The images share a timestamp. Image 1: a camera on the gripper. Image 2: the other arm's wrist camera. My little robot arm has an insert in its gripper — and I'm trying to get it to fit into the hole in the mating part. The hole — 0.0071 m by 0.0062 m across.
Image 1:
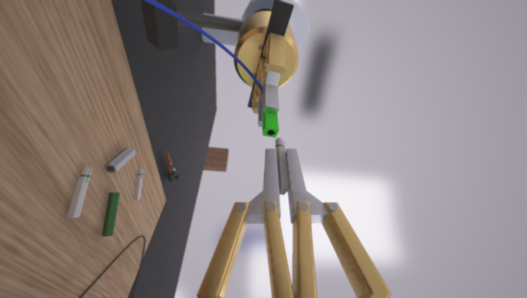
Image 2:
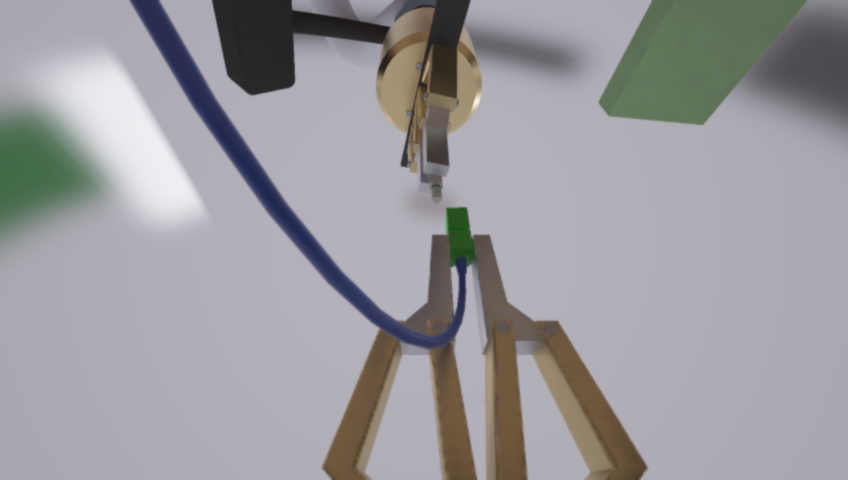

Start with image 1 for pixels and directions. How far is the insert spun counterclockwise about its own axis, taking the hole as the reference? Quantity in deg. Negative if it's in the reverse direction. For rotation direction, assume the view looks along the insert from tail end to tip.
-4
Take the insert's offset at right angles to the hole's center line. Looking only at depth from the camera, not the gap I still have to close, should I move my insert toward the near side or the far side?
Toward the far side.
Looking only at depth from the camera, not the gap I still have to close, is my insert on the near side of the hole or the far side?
It's on the near side.
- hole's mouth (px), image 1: (270, 132)
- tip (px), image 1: (279, 139)
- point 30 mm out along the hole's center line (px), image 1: (272, 162)
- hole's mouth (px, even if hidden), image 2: (455, 216)
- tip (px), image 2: (436, 200)
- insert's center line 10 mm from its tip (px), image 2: (436, 186)
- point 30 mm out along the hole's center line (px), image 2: (451, 175)
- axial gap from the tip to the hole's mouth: 14.8 mm
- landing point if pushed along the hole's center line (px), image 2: (438, 221)
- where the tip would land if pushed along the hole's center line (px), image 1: (277, 126)
